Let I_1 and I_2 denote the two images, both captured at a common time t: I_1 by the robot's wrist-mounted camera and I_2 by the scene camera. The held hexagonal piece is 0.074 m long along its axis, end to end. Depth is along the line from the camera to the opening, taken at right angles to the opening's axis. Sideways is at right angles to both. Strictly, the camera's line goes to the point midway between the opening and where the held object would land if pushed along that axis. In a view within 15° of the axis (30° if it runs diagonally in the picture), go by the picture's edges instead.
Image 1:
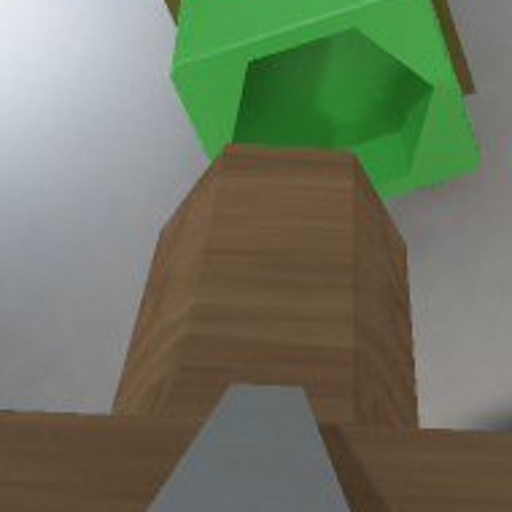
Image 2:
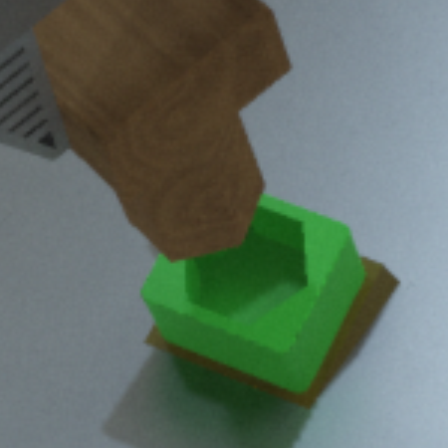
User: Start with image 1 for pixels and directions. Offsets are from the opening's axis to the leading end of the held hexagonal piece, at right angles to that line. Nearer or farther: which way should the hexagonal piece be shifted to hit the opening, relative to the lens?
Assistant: Nearer
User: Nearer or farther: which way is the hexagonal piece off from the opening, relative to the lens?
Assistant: Farther
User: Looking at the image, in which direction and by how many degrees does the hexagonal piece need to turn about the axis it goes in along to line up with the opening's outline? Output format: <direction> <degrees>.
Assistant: counterclockwise 22
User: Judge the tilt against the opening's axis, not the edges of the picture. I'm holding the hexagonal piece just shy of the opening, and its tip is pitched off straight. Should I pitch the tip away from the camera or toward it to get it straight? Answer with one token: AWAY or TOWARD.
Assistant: TOWARD
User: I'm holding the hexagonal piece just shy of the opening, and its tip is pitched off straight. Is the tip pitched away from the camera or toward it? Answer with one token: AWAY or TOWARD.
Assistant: AWAY
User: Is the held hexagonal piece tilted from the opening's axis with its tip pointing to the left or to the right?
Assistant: right
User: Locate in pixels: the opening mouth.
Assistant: (331, 120)
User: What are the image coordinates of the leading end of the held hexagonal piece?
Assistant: (284, 231)
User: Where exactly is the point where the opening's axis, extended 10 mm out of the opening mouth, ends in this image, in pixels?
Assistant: (335, 162)
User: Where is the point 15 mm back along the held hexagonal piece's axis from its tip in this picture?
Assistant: (276, 314)
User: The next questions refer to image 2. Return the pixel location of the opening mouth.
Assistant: (244, 261)
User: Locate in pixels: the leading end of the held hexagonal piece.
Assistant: (197, 205)
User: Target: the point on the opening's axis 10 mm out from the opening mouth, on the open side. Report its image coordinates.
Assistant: (236, 242)
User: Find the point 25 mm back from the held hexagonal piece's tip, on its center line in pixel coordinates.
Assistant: (173, 145)
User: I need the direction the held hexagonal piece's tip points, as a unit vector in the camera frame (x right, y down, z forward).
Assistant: [0.24, 0.56, 0.79]
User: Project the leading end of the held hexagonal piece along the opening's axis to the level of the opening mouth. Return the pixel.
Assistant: (216, 247)
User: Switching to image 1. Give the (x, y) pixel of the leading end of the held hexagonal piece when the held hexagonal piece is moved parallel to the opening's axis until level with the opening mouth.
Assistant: (281, 132)
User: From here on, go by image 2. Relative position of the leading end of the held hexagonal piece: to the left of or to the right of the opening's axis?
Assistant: left
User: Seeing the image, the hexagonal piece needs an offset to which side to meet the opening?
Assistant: The right
